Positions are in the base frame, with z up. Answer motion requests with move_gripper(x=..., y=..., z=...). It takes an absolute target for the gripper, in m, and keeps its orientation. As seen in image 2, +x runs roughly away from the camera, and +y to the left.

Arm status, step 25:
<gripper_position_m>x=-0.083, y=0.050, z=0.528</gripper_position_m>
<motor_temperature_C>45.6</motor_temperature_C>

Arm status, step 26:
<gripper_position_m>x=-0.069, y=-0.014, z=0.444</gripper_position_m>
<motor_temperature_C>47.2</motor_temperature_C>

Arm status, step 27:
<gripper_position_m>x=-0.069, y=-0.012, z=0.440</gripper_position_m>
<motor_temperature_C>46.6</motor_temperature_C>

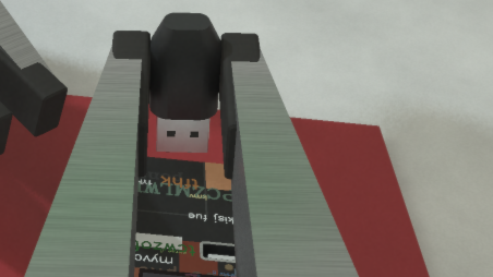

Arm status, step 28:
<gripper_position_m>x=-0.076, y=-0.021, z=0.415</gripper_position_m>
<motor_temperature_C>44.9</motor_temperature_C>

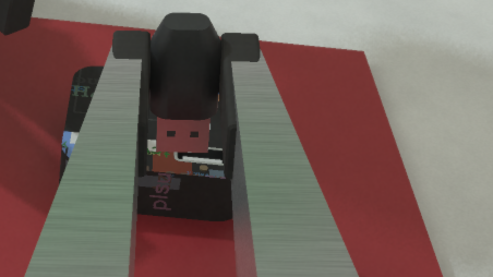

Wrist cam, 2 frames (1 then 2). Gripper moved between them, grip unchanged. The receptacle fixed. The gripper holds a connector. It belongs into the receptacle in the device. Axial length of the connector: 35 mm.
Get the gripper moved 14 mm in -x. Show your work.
Now at x=-0.076, y=-0.021, z=0.415
Move by x=-0.014, y=0.000, z=0.000
x: -0.076 - 0.014 = -0.090
y: -0.021 + 0.000 = -0.021
z: 0.415 + 0.000 = 0.415
Final answer: move_gripper(x=-0.090, y=-0.021, z=0.415)
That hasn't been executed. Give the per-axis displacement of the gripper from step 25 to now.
x=0.007, y=-0.071, z=-0.113
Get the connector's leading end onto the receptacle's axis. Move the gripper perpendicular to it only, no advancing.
move_gripper(x=-0.068, y=-0.027, z=0.415)
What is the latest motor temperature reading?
44.9 C
